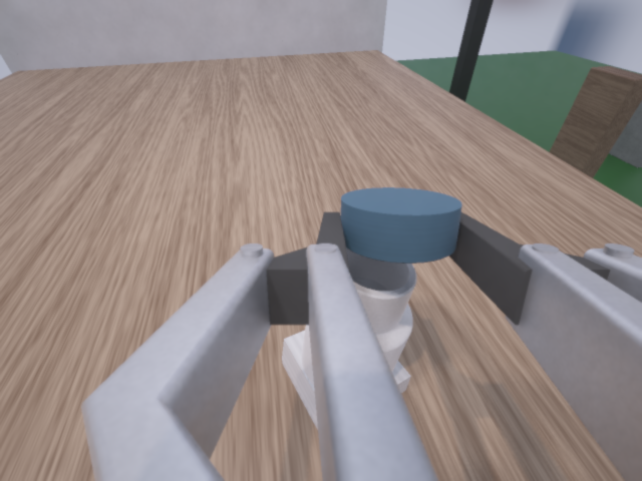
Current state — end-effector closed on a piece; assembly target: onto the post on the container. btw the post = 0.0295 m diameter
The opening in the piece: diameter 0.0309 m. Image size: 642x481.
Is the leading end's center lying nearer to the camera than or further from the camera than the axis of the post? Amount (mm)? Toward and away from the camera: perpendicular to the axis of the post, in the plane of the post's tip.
nearer, 1 mm
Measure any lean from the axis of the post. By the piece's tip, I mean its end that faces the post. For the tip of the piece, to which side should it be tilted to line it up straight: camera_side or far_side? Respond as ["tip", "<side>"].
["tip", "far_side"]
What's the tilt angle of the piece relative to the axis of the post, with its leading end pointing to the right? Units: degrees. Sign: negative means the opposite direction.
13
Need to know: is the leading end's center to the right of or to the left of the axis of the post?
right
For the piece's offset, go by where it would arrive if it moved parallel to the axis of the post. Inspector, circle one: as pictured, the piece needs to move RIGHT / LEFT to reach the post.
Left
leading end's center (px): (395, 240)
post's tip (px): (374, 265)
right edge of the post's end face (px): (415, 278)
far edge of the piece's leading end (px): (402, 224)
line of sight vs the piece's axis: 70 degrees
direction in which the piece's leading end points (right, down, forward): [0.00, 0.94, 0.34]
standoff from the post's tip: 13 mm
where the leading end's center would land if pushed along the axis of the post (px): (385, 270)
